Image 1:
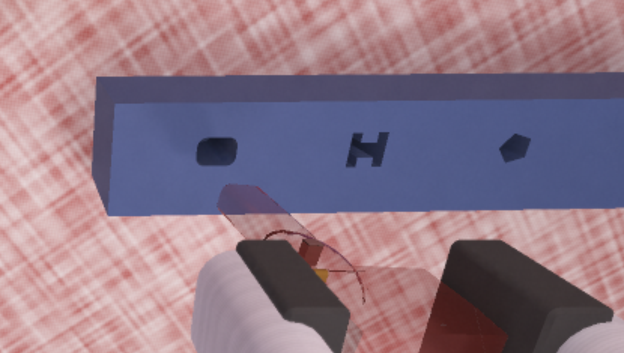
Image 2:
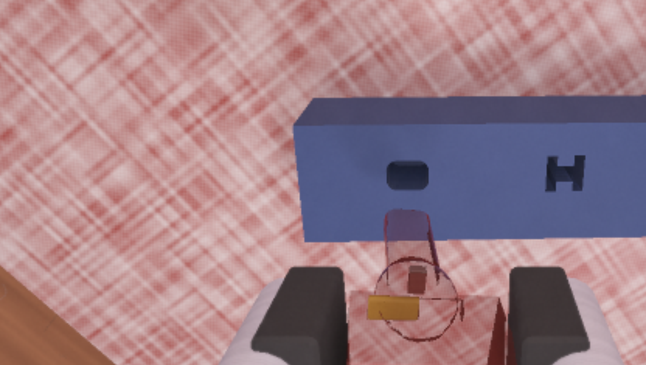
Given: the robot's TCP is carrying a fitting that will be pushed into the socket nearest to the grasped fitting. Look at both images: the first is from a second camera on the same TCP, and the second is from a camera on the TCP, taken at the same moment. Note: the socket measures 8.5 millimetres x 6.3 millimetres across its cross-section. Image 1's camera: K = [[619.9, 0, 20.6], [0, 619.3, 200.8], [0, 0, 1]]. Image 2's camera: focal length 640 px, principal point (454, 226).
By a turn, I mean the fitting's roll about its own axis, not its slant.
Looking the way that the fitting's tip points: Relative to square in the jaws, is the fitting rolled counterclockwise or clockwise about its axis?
clockwise

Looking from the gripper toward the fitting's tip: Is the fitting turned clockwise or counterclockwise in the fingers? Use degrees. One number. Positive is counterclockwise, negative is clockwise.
-7

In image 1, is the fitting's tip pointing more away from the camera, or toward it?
away
